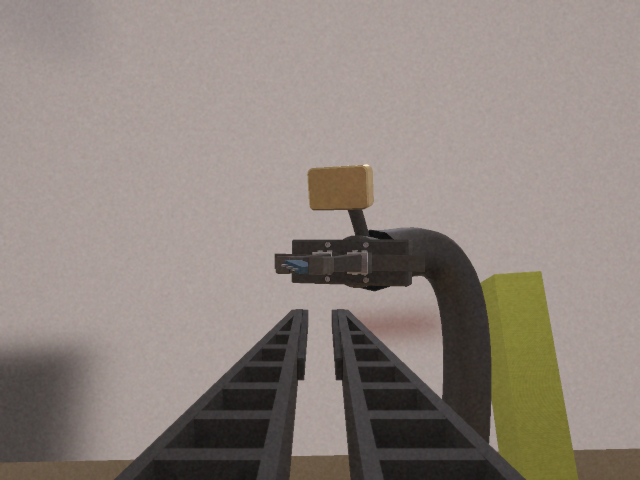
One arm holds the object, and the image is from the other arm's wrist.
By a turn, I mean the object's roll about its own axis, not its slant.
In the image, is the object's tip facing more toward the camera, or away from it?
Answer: Toward

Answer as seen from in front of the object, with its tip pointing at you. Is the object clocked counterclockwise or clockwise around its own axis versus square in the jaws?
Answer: Clockwise

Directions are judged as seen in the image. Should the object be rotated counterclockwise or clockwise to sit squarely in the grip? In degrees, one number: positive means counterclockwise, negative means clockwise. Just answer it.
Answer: 20

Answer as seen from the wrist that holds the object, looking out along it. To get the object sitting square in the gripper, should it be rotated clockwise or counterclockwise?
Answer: Clockwise
